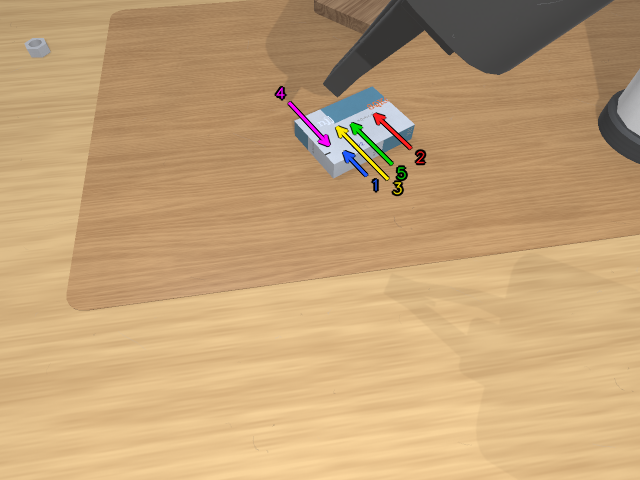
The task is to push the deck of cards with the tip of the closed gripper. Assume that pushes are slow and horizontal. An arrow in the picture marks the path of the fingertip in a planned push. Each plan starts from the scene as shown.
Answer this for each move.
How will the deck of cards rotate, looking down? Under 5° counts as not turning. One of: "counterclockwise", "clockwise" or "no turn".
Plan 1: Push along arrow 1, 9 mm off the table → clockwise
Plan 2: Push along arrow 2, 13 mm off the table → counterclockwise
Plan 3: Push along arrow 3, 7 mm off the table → clockwise
